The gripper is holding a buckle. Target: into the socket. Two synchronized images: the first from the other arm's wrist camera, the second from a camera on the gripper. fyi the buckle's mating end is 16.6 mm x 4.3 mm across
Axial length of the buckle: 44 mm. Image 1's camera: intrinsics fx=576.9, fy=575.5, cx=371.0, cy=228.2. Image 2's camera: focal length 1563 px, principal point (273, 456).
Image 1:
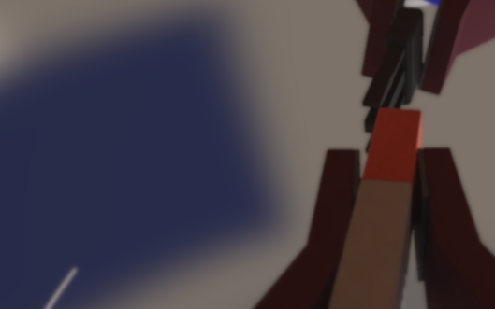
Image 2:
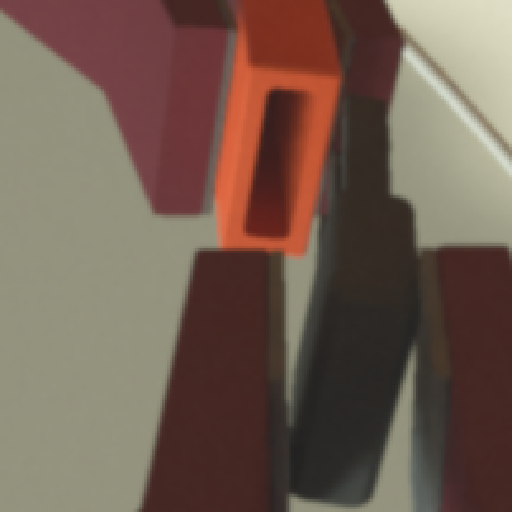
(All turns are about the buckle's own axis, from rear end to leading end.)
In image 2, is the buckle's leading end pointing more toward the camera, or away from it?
Away
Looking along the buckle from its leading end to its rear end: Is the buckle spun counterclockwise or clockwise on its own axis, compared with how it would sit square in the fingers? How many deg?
Counterclockwise, 11.2 degrees
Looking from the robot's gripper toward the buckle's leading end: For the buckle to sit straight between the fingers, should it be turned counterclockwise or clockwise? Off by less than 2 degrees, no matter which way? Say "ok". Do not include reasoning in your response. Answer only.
Counterclockwise
